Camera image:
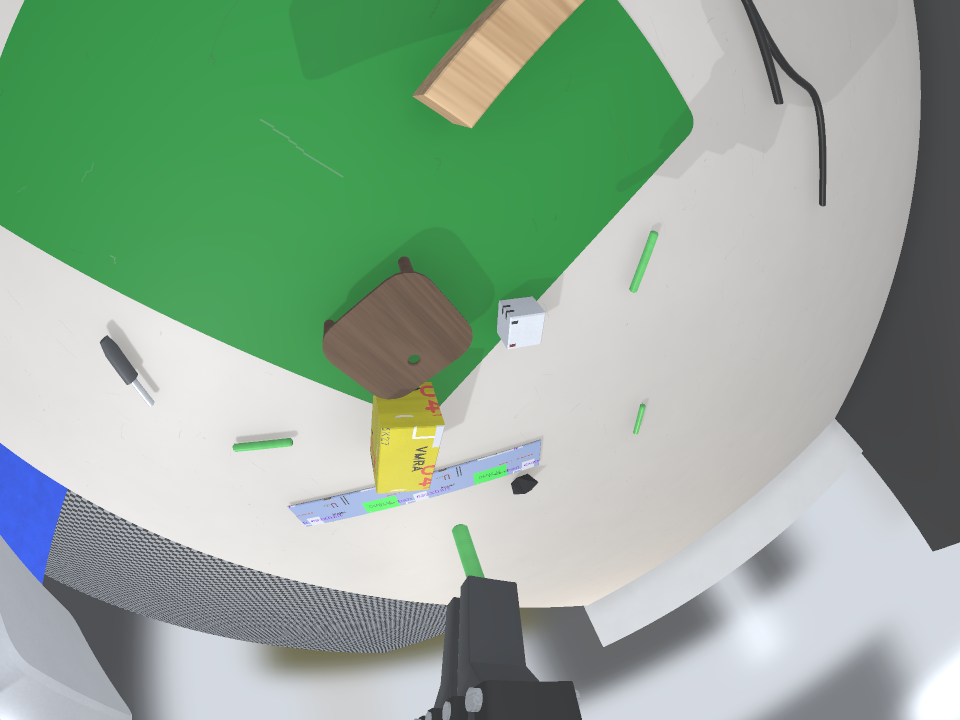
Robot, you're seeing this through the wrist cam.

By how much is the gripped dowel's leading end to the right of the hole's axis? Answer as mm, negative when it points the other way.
-2

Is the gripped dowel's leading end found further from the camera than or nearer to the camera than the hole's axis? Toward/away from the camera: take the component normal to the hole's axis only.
Nearer

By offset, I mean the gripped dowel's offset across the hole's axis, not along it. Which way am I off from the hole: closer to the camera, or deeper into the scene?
Closer to the camera.

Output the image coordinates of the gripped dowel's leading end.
(458, 526)

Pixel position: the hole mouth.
(414, 360)

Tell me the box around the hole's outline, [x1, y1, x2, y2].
[408, 355, 420, 365]

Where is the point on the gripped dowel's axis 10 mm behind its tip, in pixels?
(468, 557)

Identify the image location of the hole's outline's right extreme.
(420, 358)

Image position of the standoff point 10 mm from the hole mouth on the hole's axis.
(418, 375)

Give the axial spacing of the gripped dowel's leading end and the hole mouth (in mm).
79 mm

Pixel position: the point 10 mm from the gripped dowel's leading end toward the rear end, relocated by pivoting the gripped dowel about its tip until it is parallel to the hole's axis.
(468, 557)

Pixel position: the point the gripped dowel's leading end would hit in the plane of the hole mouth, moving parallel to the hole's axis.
(409, 357)

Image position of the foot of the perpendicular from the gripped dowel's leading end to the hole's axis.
(465, 527)
